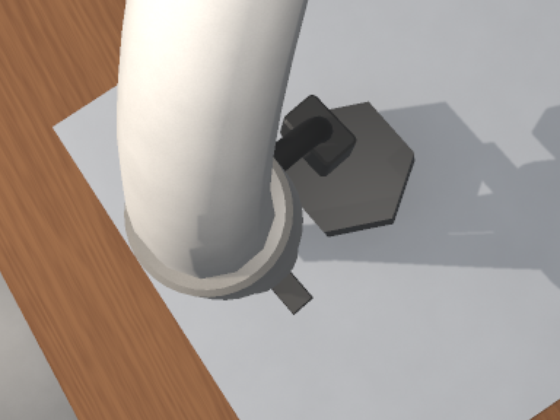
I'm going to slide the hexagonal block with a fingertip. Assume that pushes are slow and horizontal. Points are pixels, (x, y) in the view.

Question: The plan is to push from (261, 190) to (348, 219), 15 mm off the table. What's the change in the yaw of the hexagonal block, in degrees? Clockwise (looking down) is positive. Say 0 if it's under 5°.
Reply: -38
